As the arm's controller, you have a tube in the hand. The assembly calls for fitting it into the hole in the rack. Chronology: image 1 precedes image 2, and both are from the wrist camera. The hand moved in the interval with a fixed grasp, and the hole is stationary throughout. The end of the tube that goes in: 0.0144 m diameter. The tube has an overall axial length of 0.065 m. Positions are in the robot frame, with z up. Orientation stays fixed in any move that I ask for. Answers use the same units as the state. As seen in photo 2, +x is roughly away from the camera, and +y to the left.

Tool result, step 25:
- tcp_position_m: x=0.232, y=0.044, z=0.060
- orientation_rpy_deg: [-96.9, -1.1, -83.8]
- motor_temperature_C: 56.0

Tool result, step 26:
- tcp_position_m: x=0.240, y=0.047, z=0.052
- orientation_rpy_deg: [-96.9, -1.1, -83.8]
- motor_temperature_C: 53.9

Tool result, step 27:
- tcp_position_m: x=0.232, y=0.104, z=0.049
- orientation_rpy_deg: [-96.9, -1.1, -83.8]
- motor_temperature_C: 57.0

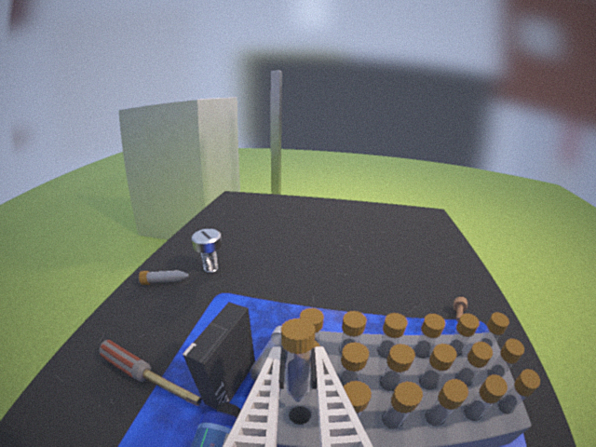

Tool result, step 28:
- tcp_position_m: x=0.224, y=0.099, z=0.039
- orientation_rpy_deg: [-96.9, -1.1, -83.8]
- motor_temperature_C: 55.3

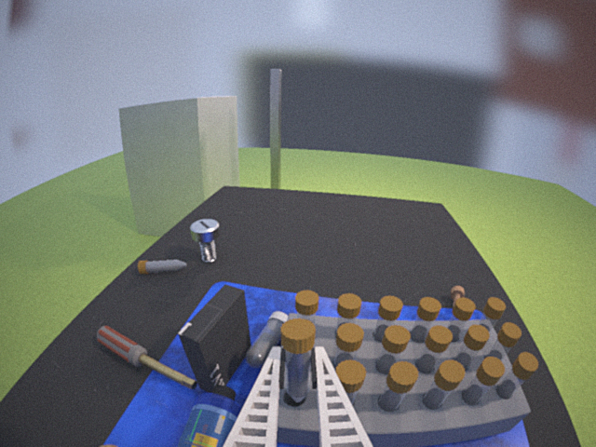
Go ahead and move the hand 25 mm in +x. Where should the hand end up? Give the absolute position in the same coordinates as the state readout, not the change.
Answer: x=0.249, y=0.099, z=0.039
